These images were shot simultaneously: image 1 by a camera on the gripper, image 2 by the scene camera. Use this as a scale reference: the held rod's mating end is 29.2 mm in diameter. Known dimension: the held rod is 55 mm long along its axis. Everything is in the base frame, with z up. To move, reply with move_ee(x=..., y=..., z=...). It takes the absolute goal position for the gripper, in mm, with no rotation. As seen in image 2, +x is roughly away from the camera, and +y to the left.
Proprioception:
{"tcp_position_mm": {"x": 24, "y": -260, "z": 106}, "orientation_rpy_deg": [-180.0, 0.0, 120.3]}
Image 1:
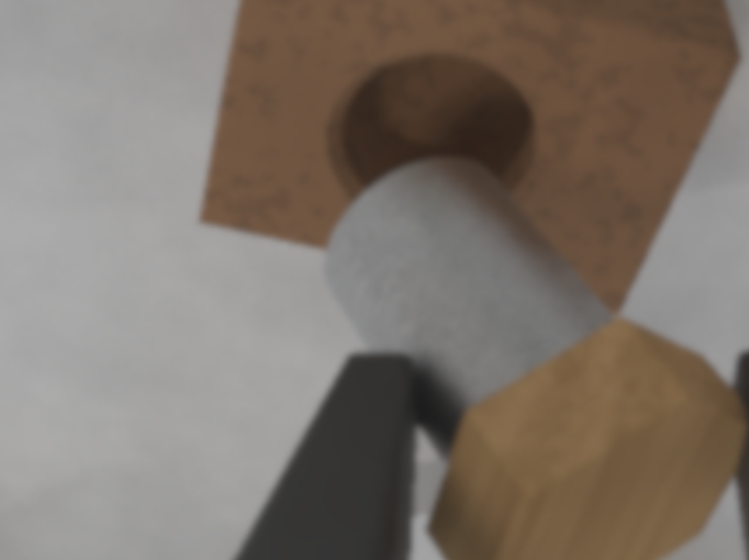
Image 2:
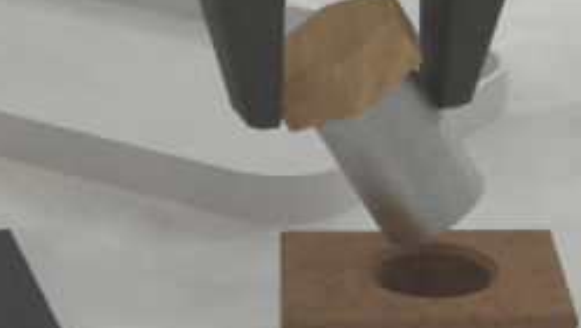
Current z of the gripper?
106

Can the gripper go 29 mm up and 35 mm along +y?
move_ee(x=24, y=-225, z=135)
